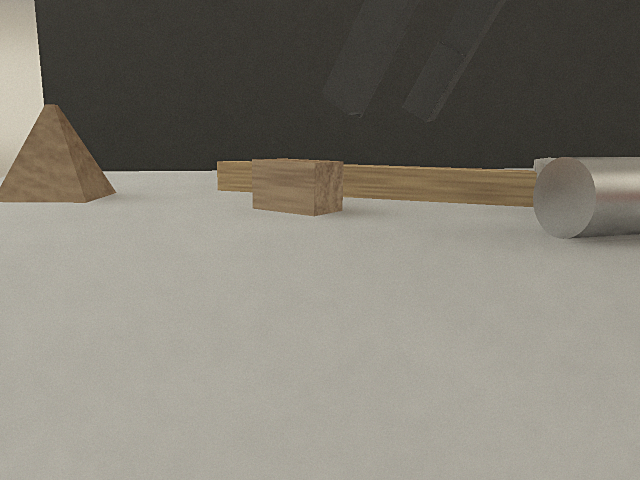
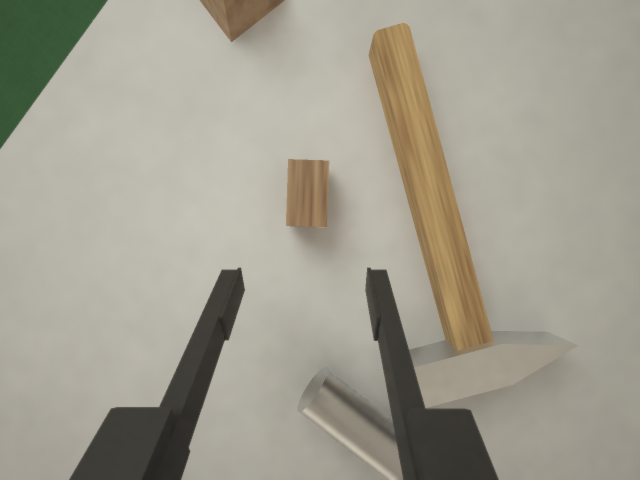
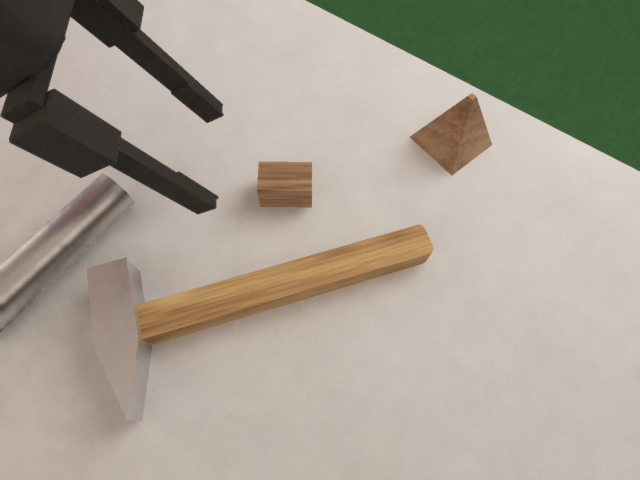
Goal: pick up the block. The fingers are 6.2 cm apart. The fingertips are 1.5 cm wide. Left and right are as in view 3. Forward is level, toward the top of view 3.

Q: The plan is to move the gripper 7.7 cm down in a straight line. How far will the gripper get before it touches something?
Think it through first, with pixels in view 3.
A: Path of the gripper's tip: [212, 158] to [231, 213]
Height above the table: 4.6 cm to -3.1 cm
After 4.3 cm, a finger hits the table at [219, 158].
Answer: About 4.3 cm
